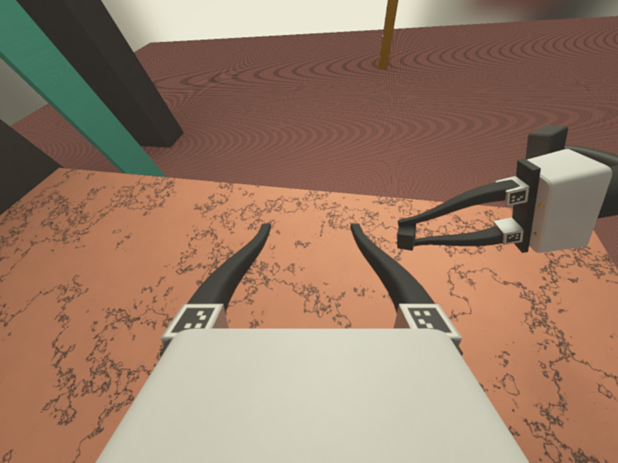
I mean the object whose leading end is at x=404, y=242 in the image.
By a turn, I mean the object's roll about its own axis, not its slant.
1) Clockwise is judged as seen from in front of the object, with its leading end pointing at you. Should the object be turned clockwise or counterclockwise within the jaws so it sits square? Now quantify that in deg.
Counterclockwise, 10°
